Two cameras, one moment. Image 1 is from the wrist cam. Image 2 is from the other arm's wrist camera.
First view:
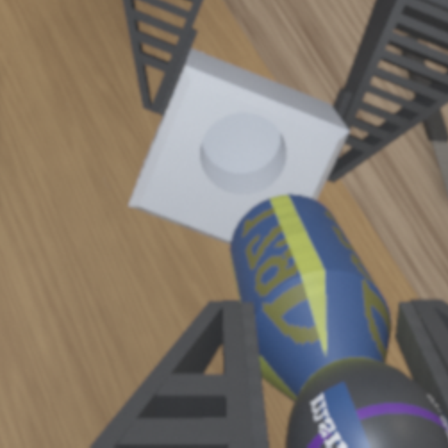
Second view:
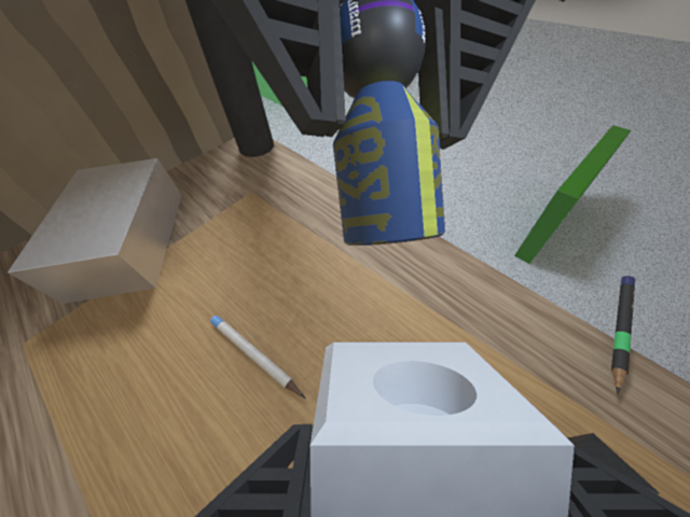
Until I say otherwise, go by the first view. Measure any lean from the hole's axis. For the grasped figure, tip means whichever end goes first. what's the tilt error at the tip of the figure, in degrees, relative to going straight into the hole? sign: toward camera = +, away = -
+2°

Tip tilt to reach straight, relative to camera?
2° away from the camera.

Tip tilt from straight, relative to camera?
2° toward the camera.

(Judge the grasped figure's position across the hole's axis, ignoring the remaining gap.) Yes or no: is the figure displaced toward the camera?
No

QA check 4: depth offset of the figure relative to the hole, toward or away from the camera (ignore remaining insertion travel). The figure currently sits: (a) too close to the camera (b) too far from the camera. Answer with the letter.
b

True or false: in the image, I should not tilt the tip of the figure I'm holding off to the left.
True

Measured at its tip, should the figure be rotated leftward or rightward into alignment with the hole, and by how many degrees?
Rightward, 6°

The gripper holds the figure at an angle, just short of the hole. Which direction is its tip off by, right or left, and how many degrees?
Left, 6 degrees

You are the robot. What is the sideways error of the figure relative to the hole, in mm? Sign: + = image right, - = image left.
+4.8 mm

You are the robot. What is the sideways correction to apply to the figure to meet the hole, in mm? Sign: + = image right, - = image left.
-4.8 mm

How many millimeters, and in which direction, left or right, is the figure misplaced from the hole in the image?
4.8 mm, right
